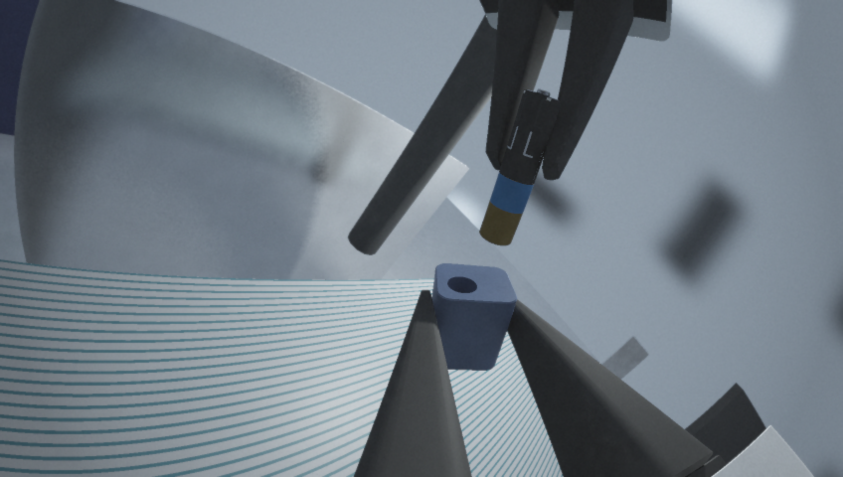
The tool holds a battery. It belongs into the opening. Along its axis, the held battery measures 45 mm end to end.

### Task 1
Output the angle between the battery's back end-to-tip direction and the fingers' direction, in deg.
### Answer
39
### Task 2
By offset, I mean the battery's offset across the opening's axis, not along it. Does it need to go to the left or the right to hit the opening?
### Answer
left
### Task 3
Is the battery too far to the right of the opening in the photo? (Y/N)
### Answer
Y
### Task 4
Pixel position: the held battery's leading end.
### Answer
[495, 237]
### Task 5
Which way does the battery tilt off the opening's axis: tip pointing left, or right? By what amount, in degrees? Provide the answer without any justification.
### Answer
8° left
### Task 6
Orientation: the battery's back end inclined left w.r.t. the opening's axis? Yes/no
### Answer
No
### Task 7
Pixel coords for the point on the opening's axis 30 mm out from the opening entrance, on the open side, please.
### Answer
[476, 205]
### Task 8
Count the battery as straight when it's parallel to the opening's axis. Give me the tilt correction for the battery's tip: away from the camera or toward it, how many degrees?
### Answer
Toward the camera, 3°
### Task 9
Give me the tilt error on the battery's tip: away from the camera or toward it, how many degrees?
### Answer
Away from the camera, 3°
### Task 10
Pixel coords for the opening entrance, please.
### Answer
[462, 284]
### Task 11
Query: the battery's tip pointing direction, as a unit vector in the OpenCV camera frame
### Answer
[-0.21, 0.84, 0.49]
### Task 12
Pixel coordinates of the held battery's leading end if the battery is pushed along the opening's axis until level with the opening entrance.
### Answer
[481, 299]
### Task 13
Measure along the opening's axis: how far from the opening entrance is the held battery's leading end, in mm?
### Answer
23.1 mm
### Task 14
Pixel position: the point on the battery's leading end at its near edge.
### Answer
[494, 244]
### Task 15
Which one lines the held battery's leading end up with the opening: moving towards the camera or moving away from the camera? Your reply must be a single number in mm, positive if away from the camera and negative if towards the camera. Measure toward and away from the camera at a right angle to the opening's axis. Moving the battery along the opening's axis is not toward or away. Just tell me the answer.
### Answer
6.7
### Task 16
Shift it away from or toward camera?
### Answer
Away
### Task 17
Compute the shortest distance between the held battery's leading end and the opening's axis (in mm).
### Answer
10.1
